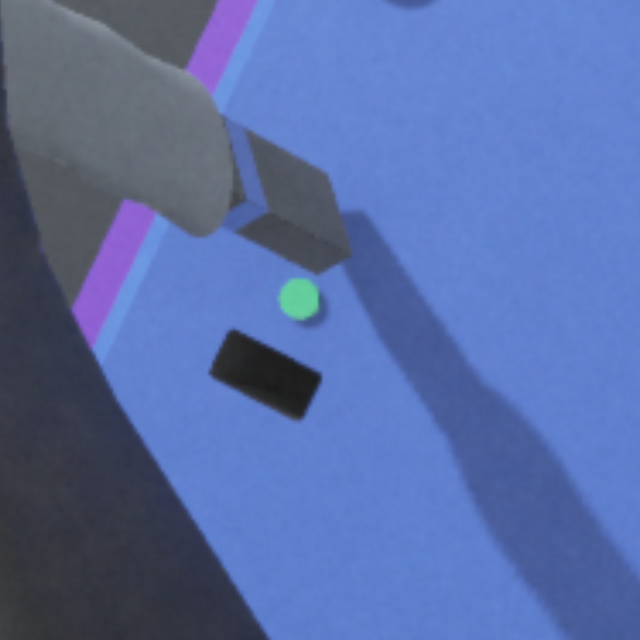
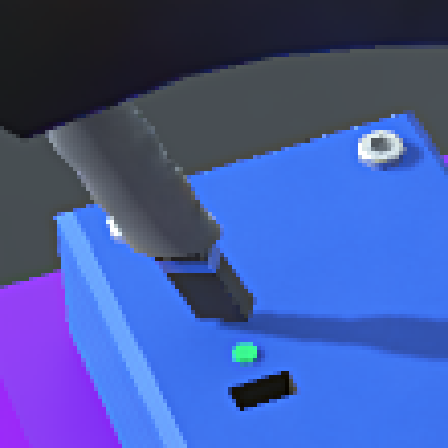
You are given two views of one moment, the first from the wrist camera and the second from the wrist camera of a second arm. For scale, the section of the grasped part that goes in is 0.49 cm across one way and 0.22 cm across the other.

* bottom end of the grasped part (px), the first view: [324, 224]
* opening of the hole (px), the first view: [265, 375]
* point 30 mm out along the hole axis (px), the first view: [50, 318]
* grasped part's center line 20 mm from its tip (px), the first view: [70, 89]
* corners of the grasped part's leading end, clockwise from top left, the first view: [294, 193], [329, 172], [355, 257], [318, 277]
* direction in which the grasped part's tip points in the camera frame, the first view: [0.67, 0.36, 0.65]
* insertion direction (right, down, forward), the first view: [0.42, 0.20, 0.89]
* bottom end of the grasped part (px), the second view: [227, 310]
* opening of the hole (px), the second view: [263, 390]
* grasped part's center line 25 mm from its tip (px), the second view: [100, 133]
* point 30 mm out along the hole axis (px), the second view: [252, 123]
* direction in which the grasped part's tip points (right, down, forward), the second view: [0.43, 0.61, 0.66]
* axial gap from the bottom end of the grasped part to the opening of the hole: 1.7 mm
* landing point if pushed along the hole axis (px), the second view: [228, 324]
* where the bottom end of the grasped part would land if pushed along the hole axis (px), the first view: [333, 229]

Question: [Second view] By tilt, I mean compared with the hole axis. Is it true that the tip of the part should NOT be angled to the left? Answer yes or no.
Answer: no

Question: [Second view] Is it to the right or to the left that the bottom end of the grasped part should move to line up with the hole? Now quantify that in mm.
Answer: right, 2.7 mm

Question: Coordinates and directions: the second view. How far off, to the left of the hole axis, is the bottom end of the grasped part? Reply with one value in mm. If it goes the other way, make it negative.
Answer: 2.7

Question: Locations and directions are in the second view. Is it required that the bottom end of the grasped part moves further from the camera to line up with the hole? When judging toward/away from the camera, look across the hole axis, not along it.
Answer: no

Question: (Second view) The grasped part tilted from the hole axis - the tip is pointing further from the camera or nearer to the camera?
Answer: further

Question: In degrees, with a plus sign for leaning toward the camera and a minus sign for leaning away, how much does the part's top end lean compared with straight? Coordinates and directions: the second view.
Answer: +6°

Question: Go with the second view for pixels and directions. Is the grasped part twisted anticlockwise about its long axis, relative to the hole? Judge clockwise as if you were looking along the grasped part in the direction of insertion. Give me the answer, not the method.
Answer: no
